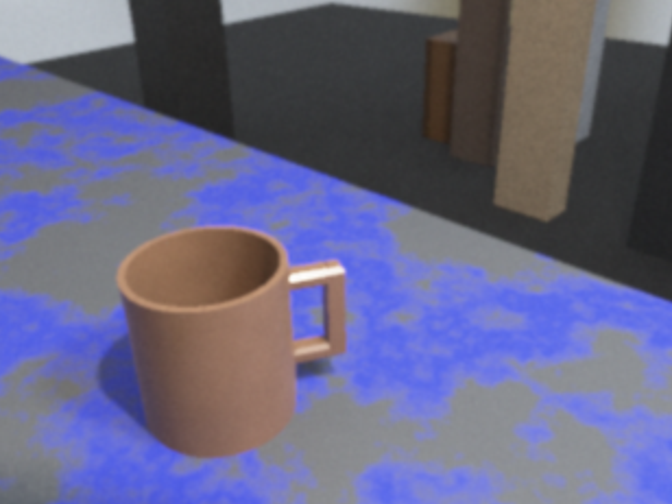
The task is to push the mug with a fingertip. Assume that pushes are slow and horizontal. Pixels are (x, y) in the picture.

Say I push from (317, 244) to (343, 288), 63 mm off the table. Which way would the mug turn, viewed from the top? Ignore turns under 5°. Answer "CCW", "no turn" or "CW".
CW
